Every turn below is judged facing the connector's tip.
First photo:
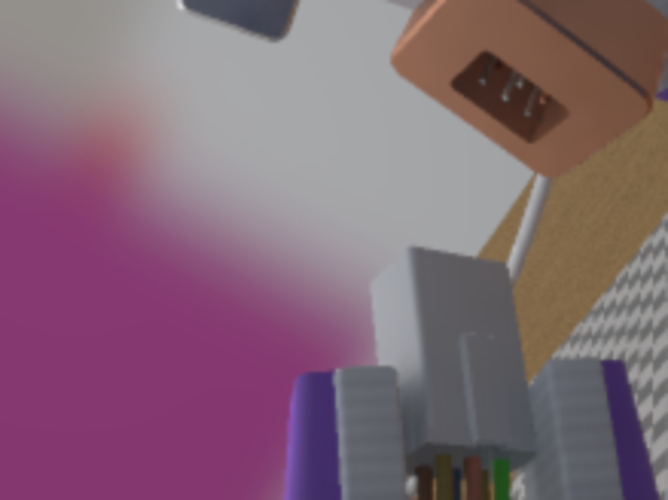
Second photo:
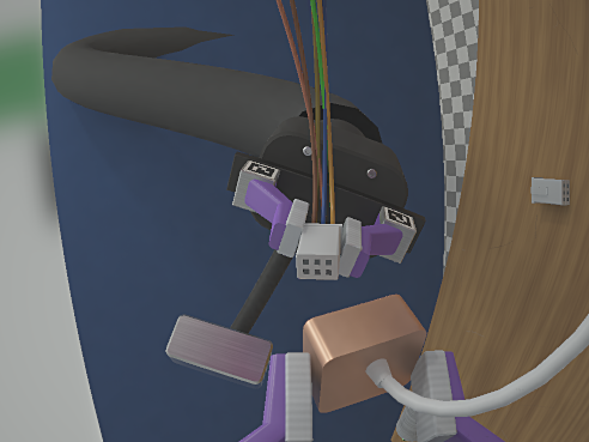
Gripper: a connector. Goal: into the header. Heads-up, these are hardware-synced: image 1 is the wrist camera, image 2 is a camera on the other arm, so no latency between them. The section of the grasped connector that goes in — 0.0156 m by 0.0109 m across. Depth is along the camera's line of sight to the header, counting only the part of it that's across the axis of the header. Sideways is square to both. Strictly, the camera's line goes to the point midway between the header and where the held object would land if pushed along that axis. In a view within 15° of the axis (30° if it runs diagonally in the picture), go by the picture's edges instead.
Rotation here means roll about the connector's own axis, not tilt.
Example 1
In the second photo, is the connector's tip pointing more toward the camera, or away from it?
Toward
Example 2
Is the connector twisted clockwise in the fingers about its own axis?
No
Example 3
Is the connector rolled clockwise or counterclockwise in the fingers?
Counterclockwise
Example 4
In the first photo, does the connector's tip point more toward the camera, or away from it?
Away
